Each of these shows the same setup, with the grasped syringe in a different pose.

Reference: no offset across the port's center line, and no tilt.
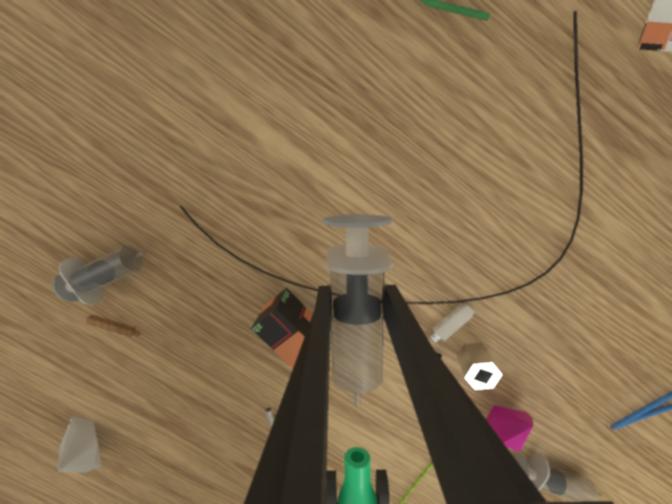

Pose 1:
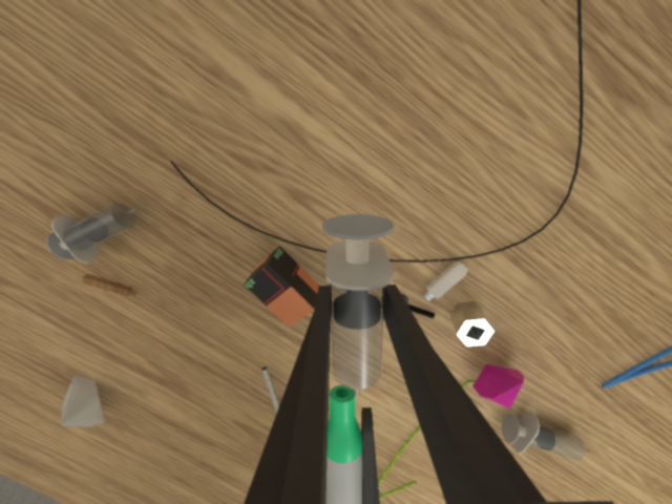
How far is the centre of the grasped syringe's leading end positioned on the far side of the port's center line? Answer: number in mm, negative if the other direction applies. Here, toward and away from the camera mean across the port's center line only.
-1
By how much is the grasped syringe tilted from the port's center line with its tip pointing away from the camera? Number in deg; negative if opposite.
6
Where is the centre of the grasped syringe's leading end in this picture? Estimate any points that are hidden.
[356, 393]
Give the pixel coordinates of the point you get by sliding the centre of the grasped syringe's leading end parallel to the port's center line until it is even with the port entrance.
[356, 394]
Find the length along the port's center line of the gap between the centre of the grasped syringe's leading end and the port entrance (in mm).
0 mm

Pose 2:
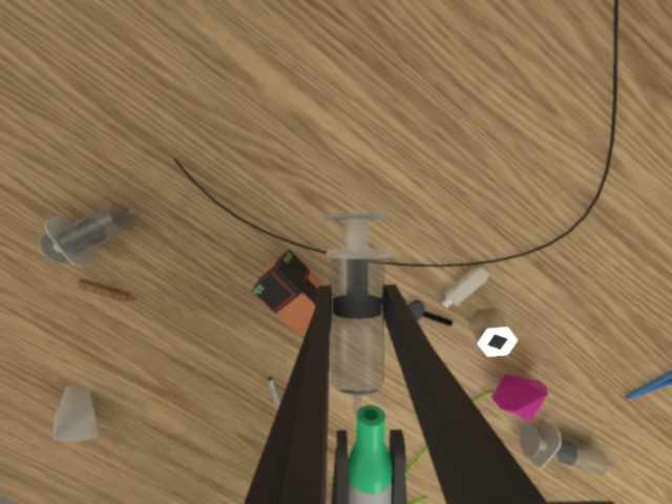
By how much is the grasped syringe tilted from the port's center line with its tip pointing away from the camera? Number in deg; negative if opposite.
-12
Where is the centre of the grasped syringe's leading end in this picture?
[357, 413]
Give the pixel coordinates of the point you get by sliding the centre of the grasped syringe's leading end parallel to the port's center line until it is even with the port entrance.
[357, 414]
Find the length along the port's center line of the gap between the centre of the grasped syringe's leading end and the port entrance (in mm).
0 mm

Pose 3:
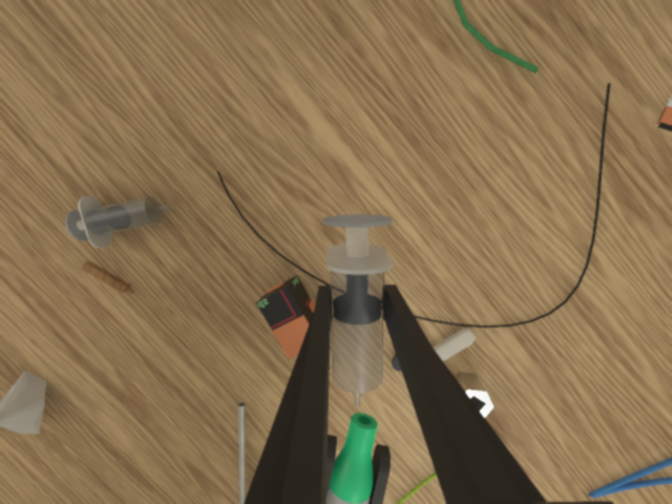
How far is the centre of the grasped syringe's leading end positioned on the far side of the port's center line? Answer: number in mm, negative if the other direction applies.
0
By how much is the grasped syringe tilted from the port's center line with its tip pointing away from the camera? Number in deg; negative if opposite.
11
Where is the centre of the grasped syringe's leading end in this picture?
[357, 404]
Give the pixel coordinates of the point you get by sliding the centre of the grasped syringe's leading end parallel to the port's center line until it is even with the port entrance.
[354, 416]
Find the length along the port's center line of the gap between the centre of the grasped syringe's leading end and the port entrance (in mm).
6 mm

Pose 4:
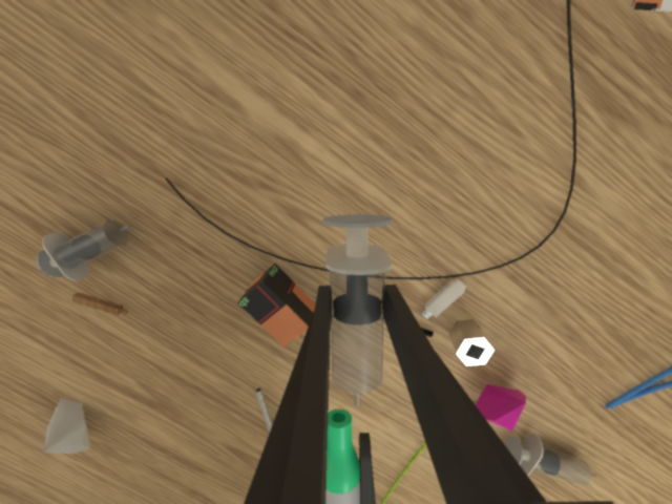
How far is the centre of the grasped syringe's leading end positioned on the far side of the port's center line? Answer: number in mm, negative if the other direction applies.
1
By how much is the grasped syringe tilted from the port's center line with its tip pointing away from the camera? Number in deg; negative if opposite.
0
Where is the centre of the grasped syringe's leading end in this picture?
[357, 403]
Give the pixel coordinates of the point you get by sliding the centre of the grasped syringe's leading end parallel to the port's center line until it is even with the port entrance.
[357, 416]
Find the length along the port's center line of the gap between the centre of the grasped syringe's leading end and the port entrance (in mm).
7 mm

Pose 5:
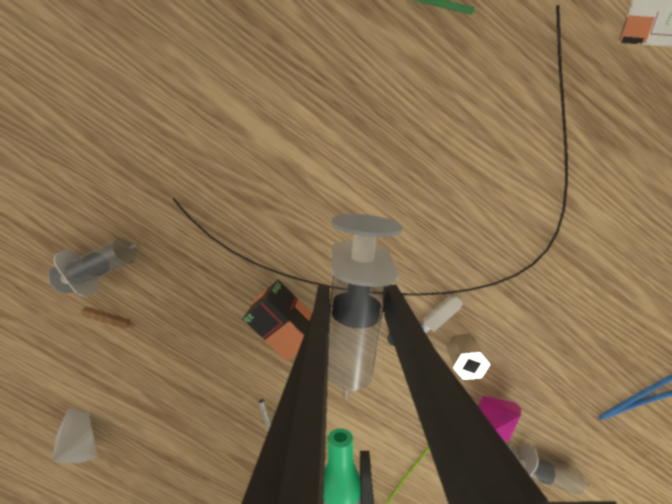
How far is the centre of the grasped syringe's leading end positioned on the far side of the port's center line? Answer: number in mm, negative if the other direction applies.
0
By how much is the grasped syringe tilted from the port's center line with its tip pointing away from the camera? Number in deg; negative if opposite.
7
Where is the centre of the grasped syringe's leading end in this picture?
[345, 396]
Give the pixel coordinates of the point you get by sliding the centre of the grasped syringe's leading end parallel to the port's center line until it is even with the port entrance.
[345, 437]
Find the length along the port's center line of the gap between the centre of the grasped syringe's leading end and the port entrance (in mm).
23 mm
